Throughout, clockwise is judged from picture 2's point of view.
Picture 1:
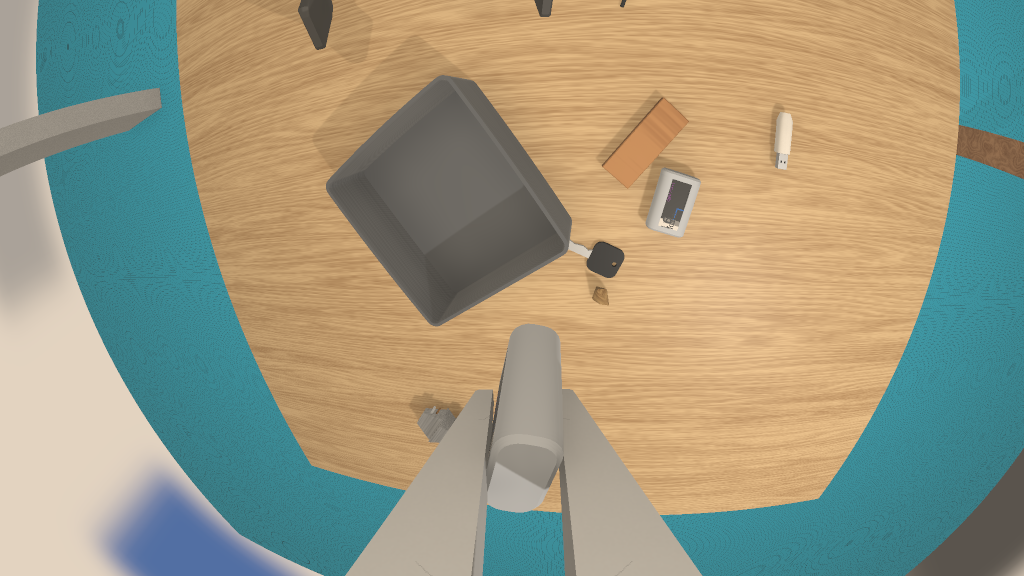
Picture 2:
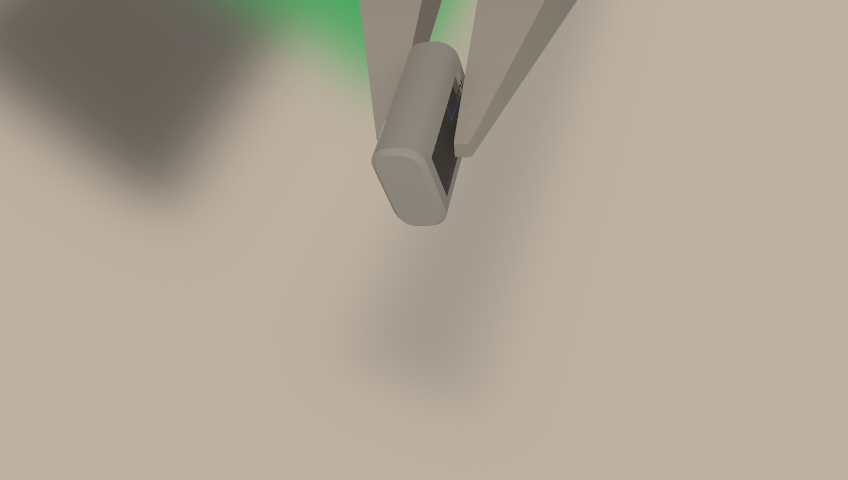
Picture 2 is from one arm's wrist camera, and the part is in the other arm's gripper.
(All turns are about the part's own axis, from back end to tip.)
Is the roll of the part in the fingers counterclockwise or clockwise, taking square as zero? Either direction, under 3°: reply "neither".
Counterclockwise

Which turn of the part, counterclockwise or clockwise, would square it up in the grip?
Clockwise
